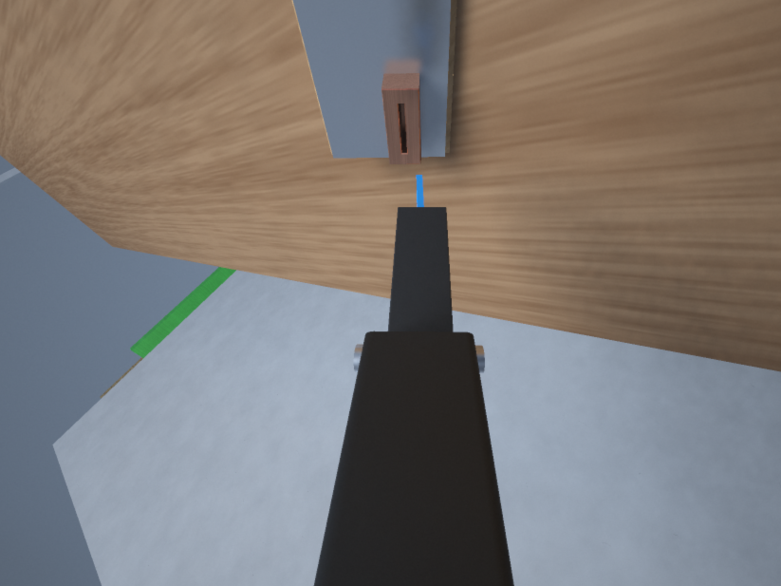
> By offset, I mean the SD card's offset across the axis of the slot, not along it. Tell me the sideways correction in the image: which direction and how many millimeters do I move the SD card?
Left, 8.1 mm
